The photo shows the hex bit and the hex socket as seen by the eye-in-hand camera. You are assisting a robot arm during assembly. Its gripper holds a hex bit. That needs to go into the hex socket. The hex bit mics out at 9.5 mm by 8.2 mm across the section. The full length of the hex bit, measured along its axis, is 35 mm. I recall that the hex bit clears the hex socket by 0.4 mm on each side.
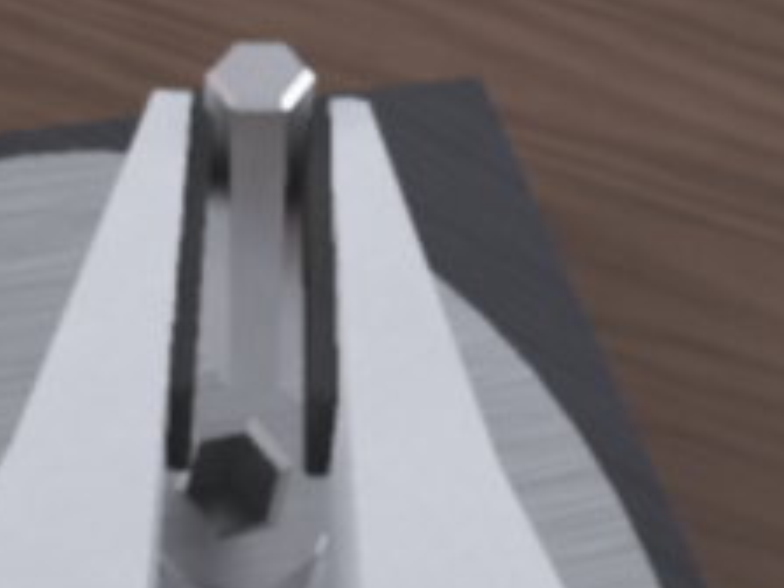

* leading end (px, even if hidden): [254, 356]
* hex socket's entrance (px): [234, 475]
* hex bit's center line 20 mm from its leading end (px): [257, 202]
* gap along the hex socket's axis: 16.9 mm
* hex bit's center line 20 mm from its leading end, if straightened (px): [289, 237]
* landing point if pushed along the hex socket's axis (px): [228, 443]
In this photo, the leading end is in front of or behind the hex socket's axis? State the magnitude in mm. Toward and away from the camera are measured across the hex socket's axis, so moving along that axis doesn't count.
2.8 mm behind
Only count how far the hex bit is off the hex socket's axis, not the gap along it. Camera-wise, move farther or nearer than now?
Nearer
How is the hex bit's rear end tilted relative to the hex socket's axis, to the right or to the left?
left
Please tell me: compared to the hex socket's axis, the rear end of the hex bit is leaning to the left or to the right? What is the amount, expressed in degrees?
10.9° left
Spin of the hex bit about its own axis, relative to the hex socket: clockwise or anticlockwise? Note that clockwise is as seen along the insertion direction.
clockwise
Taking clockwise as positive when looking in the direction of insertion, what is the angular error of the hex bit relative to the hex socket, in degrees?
15.9°
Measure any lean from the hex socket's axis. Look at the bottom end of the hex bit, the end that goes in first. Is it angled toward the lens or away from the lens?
toward
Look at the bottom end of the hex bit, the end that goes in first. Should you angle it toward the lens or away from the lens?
away
